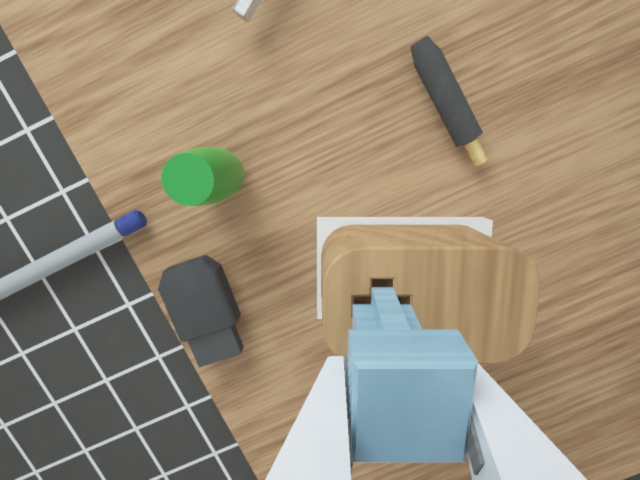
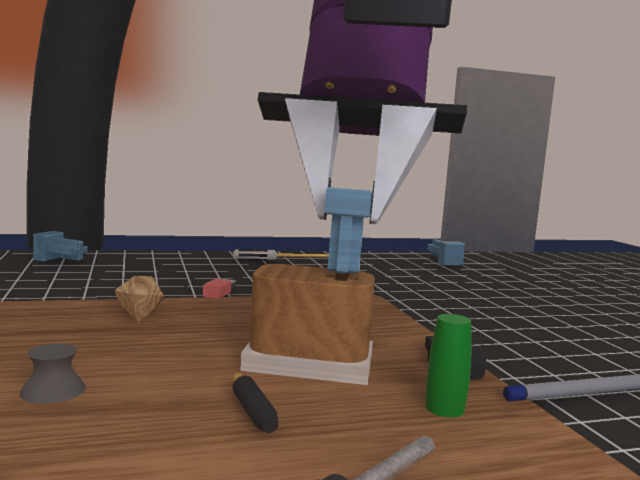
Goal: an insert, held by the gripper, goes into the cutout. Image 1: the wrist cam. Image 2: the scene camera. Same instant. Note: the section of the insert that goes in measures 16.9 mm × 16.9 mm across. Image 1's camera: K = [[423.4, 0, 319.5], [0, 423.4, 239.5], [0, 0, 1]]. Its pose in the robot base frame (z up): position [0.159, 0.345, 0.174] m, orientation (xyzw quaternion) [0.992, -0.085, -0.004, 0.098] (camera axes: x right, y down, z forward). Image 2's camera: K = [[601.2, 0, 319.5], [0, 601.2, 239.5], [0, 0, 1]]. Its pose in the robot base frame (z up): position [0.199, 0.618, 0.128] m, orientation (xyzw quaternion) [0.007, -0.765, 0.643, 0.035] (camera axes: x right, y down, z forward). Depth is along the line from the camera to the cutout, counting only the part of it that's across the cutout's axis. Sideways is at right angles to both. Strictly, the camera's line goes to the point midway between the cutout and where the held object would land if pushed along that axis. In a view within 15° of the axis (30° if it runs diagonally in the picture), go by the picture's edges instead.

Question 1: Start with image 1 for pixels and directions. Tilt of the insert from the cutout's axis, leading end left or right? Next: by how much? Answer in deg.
right, 3 degrees
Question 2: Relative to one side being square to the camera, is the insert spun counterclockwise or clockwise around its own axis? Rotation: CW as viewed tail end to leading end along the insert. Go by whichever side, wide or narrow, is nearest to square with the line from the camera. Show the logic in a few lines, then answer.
Across its leading end, its midline runs from [356, 312] to [405, 312]
Square to the camera, that would run from [356, 318] to [404, 305]
So it's rolled about 18° clockwise
Final answer: clockwise
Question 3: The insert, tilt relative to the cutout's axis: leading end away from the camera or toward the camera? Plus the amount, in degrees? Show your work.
If it were straight, the insert would be seen about 23° from end-on
It's seen about 28° from end-on
Its tail end leans 28 - 23 = 5° away from the camera, so its leading end points toward the camera
Final answer: toward, 5 degrees
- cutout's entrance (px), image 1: [381, 307]
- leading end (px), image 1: [380, 312]
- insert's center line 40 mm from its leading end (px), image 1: [407, 399]
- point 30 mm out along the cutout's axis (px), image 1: [401, 352]
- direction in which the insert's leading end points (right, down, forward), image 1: [0.00, -0.29, 0.96]
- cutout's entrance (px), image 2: [341, 276]
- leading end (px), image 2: [343, 271]
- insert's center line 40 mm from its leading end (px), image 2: [349, 198]
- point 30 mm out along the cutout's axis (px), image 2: [345, 222]
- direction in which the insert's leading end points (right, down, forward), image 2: [-0.08, 0.99, 0.08]
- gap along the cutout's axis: 2.8 mm
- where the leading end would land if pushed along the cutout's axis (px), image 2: [342, 276]
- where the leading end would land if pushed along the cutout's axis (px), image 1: [379, 308]
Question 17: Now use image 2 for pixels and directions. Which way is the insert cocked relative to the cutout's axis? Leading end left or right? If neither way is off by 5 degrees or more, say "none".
none
